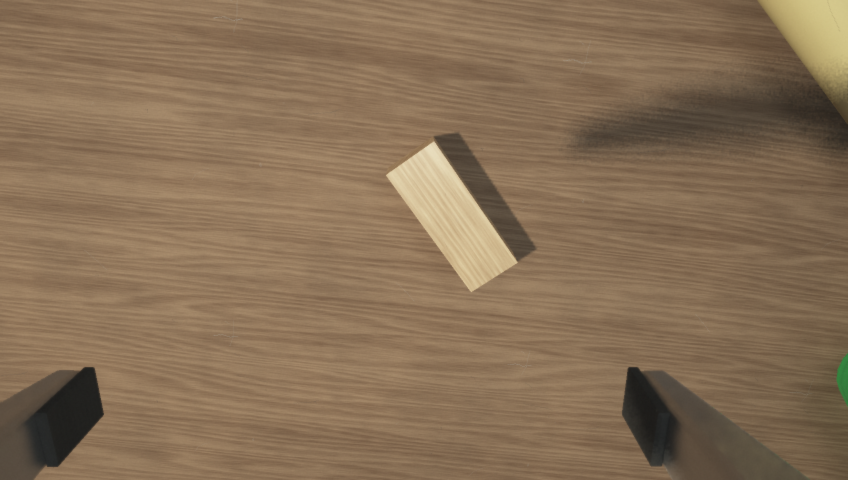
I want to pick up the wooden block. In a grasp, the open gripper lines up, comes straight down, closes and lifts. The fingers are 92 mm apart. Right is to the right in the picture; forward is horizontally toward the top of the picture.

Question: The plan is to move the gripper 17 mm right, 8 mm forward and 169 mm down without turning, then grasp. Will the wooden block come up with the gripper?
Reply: Yes.

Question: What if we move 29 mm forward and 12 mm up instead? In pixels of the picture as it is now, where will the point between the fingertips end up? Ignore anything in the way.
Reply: (348, 256)

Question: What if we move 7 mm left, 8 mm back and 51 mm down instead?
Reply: (356, 310)

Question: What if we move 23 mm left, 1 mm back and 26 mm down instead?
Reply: (271, 328)

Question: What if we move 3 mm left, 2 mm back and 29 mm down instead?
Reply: (361, 325)

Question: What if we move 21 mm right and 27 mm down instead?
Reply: (471, 322)

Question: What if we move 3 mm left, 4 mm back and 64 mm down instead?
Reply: (376, 275)

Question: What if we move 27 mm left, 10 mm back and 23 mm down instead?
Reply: (253, 370)
